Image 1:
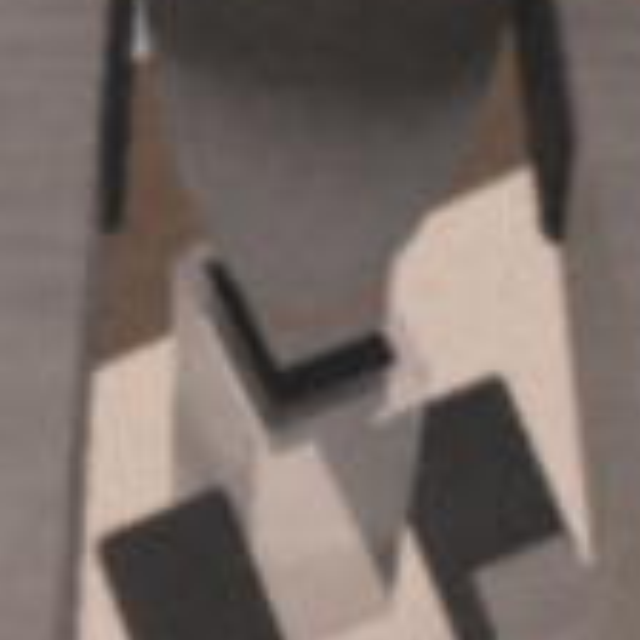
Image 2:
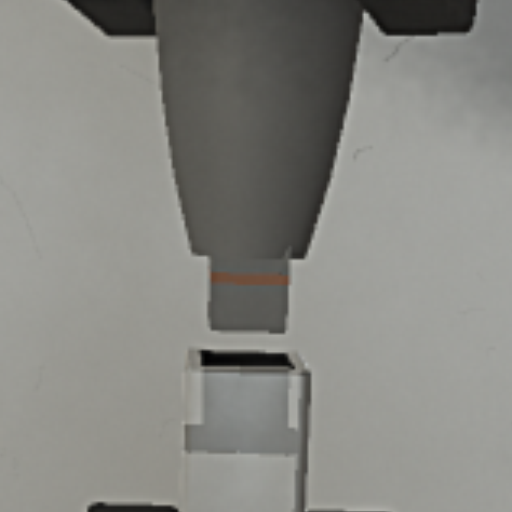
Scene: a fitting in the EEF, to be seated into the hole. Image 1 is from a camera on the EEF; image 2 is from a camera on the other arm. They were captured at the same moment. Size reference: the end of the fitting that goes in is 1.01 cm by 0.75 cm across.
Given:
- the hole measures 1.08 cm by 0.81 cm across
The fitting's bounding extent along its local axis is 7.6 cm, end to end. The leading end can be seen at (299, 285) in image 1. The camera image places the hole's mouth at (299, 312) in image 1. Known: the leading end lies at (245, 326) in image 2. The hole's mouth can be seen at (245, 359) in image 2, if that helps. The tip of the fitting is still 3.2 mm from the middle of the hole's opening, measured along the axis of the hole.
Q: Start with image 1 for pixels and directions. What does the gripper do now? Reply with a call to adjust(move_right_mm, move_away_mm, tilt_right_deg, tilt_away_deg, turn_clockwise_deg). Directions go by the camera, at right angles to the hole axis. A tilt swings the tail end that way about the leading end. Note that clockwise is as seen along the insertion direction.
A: adjust(0.2, -0.1, 0, 0, 0)
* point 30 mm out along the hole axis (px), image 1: (319, 49)
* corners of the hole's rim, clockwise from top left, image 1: (209, 267), (320, 225), (392, 358), (278, 405)
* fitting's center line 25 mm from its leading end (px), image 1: (316, 64)
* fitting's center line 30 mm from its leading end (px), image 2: (258, 17)
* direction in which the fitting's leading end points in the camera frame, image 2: [-0.03, 0.99, 0.16]
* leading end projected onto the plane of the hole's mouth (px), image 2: (244, 358)
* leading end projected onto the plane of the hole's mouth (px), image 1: (297, 311)
